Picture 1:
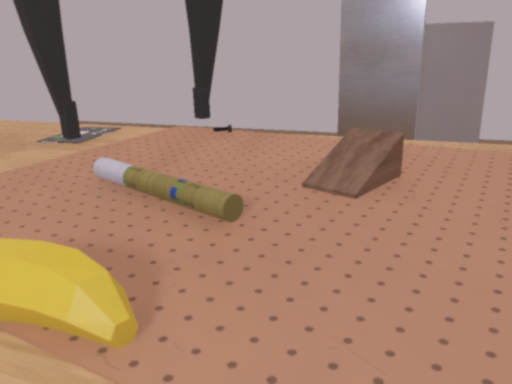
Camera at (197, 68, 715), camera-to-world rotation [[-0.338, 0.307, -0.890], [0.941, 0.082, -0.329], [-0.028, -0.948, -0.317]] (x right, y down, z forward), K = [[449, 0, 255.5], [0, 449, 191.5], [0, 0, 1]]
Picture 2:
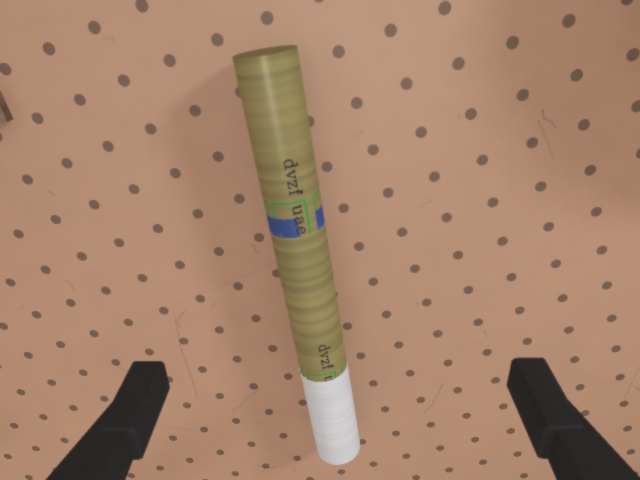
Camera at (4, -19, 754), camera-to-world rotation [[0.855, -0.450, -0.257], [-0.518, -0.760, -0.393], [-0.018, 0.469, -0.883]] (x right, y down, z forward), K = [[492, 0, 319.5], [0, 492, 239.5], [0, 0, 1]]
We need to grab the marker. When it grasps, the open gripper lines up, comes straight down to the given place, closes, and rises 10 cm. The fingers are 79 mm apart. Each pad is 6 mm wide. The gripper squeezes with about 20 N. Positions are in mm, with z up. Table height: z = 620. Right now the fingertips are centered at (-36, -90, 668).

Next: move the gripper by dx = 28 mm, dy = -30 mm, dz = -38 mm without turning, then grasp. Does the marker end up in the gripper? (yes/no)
no

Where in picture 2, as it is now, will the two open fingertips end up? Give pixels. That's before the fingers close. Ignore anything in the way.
(335, 316) and (592, 313)

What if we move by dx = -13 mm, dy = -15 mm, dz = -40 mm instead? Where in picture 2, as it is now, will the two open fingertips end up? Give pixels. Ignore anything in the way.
(203, 330) and (447, 328)

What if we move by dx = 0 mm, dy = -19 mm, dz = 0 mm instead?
(216, 423) and (536, 422)

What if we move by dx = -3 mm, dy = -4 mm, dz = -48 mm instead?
(211, 282) and (456, 278)

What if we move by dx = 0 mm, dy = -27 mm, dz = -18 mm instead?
(246, 392) and (523, 390)

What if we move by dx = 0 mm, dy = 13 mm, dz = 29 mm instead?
(71, 444) and (534, 442)

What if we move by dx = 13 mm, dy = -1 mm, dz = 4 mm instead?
(210, 367) and (573, 364)

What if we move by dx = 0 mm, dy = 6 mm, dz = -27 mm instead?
(181, 290) and (468, 287)
